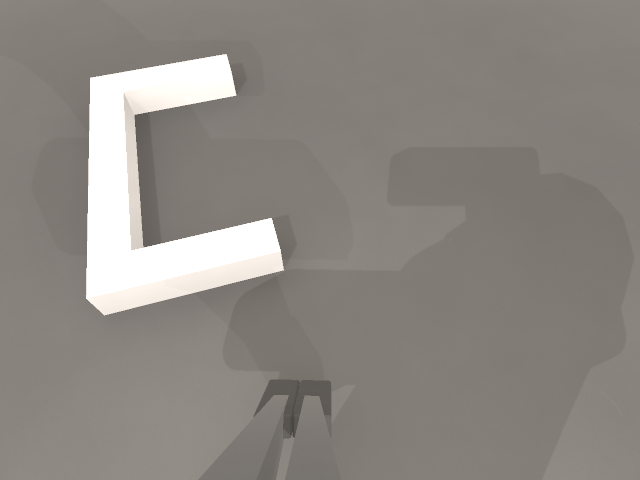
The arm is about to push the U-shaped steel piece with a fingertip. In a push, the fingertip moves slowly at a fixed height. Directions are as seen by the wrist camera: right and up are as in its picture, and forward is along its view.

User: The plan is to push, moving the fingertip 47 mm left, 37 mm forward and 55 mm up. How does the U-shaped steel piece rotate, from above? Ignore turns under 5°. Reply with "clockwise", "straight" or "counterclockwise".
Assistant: straight

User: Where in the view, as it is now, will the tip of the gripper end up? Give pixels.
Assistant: (199, 237)

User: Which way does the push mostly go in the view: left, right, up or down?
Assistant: up
